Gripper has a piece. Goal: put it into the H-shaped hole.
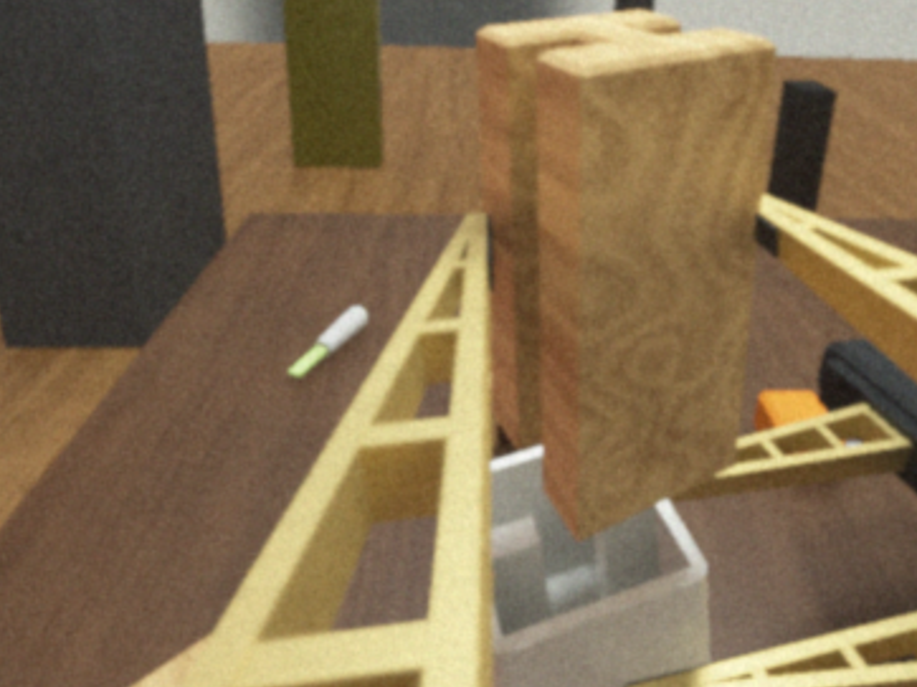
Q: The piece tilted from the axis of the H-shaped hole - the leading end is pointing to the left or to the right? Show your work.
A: Leading end at x=607, y=442
50 mm back along its center line: x=612, y=223
If it were straight, that would be at x=588, y=222
The difference has a component of 23.9 px to the right
At about 5.48 px/mm, that's 23.9 / 5.48 = 4.4 mm
Its tail end leans asin(4.4 / 50) = 5° that way, so its leading end points to the left
Answer: Left

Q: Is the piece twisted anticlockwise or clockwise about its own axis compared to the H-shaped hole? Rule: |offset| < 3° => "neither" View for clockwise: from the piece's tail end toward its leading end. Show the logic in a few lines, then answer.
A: Across its leading end, its midline runs from x=535, y=472 to x=672, y=415
Matched to the H-shaped hole, that would run from x=530, y=461 to x=680, y=424
So it's rolled about 11° anticlockwise
Answer: Anticlockwise

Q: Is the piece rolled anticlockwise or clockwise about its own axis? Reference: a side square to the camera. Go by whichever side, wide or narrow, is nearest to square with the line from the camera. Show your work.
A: Across its leading end, its midline runs from x=535, y=472 to x=672, y=415
Square to the camera, that would run from x=527, y=436 to x=689, y=449
So it's rolled about 34° anticlockwise
Answer: Anticlockwise

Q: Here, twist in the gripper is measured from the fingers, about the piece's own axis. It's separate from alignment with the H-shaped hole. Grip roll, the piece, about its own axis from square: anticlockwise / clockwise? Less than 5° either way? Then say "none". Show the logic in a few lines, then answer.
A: Across its leading end, its midline runs from x=535, y=472 to x=672, y=415
Square in the fingers, that would run from x=526, y=448 to x=686, y=437
So it's rolled about 23° anticlockwise
Answer: Anticlockwise

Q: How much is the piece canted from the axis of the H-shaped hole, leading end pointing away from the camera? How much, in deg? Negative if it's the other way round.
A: 1

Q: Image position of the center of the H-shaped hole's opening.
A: x=566, y=519

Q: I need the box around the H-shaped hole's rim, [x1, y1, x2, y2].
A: [461, 437, 691, 628]

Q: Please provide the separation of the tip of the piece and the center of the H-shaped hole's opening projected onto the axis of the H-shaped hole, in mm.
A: 19.8

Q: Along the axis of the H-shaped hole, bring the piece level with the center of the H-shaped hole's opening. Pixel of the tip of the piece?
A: x=613, y=516
